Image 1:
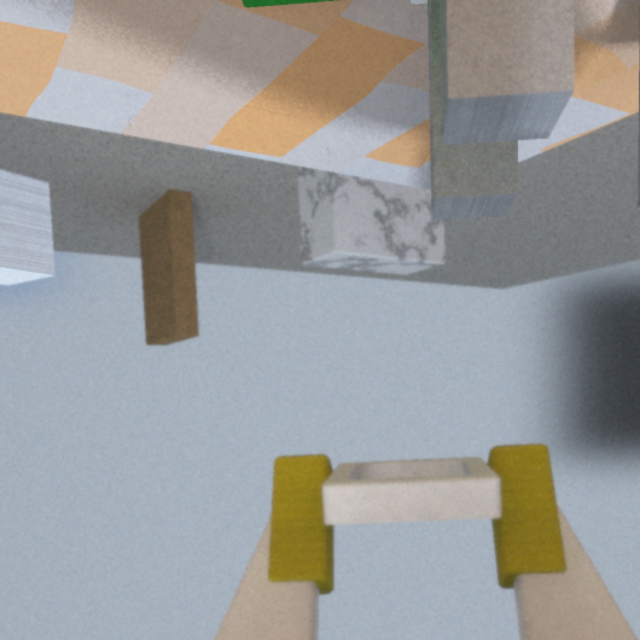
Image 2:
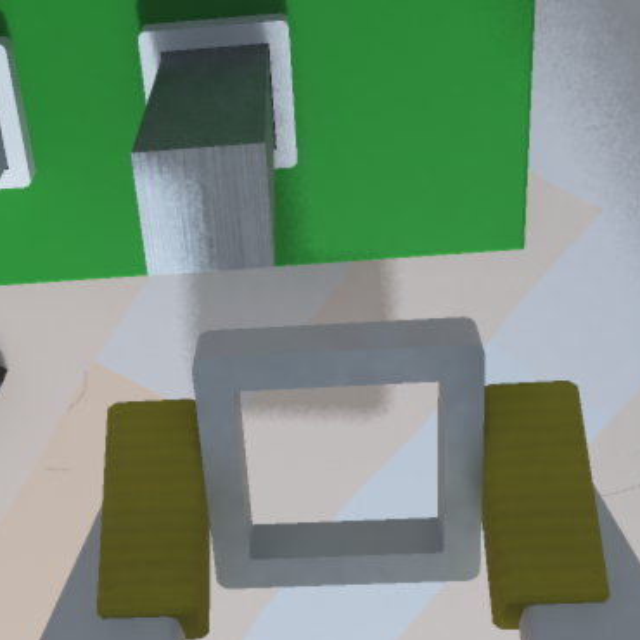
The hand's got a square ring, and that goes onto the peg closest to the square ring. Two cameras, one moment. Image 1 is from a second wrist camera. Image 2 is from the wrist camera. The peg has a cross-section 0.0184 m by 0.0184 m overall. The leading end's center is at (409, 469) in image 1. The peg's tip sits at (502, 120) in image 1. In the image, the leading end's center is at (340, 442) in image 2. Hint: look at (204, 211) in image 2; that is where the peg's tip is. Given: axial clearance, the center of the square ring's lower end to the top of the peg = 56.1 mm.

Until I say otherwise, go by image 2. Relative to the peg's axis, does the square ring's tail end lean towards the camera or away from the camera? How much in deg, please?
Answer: 1.4° towards
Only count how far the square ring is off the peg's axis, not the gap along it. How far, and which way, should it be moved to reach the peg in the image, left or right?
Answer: 16 mm left
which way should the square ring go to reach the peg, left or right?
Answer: left
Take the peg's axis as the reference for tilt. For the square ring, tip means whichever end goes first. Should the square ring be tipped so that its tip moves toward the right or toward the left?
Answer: Its tip should move toward the left.
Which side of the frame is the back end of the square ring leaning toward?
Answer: Left
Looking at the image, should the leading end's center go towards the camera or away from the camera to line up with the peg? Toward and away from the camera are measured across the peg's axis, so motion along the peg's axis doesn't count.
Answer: Towards
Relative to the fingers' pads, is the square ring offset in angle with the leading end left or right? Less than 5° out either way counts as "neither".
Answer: neither
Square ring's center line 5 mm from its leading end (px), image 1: (410, 498)
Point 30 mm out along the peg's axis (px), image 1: (503, 308)
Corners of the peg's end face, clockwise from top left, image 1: (448, 98), (574, 90), (548, 138), (441, 145)
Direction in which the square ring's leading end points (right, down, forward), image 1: [-0.06, -0.99, -0.12]
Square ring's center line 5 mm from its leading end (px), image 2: (342, 468)
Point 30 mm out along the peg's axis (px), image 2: (191, 305)
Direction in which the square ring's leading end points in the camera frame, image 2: [0.05, -0.50, 0.87]
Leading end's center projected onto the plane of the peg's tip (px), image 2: (320, 227)
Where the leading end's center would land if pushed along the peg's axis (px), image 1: (401, 117)
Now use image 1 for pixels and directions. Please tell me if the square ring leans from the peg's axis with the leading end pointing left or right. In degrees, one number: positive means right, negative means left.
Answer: -1.3
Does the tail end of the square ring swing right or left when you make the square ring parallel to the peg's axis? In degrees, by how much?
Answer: 1.3° left
